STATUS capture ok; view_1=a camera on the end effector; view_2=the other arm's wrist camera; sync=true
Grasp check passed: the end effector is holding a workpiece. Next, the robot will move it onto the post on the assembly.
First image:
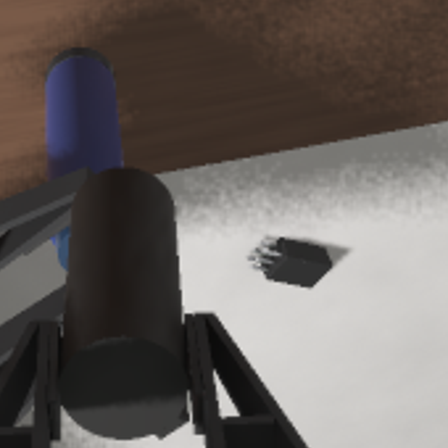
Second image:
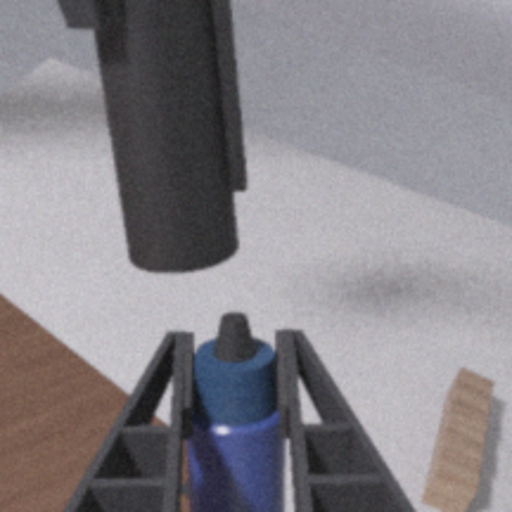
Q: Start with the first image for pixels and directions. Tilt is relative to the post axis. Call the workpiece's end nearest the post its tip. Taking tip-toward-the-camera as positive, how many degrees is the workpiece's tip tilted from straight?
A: -4 degrees
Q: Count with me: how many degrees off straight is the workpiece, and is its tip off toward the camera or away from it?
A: 4 degrees, away from the camera.
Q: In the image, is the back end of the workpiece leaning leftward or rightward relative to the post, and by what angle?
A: Leftward, 3°
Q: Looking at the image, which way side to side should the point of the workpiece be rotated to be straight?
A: Left
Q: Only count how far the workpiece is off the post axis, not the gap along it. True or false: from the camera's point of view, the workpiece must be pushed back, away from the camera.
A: True
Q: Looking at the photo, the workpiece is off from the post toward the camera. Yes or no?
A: Yes
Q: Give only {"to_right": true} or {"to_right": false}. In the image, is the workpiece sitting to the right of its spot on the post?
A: {"to_right": true}
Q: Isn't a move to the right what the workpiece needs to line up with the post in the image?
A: No
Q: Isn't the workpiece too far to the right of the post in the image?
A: Yes
